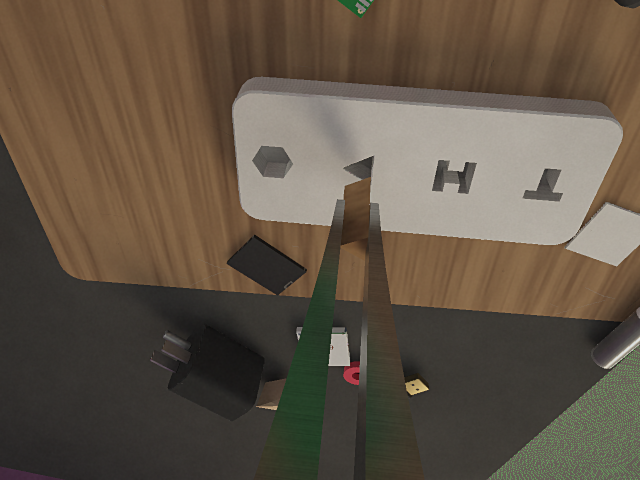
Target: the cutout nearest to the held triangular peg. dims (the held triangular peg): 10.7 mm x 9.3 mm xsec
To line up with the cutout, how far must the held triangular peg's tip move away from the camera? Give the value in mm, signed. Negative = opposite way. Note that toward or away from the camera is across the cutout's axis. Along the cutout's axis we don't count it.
-3.5
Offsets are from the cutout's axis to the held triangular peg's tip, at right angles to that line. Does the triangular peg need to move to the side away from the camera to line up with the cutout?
No
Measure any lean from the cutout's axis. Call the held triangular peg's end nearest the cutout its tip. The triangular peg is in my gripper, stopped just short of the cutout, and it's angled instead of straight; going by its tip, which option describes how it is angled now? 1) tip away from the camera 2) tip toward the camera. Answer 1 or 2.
2
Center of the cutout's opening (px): [362, 169]
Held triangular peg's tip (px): [361, 187]
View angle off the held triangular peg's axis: 37 deg
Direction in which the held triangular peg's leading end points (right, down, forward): [0.10, -0.67, 0.73]
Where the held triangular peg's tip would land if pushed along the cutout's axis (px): [361, 177]
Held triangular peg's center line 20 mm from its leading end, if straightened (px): [358, 220]
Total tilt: 2 deg
